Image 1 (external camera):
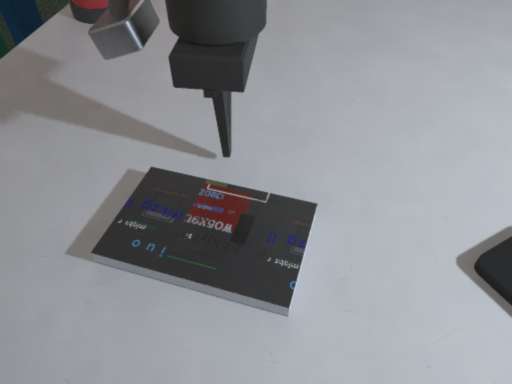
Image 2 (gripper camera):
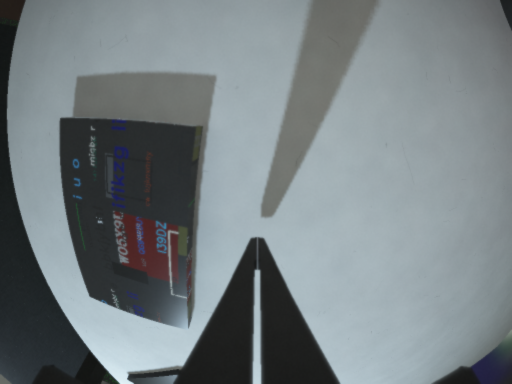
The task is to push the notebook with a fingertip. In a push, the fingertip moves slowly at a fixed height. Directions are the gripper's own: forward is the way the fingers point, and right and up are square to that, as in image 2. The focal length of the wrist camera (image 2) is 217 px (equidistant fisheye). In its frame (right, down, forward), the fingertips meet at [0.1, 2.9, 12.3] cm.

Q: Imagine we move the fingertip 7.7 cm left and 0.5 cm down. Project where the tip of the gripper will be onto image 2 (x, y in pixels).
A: [138, 243]

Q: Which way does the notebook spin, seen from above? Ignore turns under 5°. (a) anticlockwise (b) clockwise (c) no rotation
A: c

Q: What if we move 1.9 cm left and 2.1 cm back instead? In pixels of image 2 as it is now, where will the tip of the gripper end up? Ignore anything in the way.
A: [219, 262]

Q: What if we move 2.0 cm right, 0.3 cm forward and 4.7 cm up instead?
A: [295, 159]
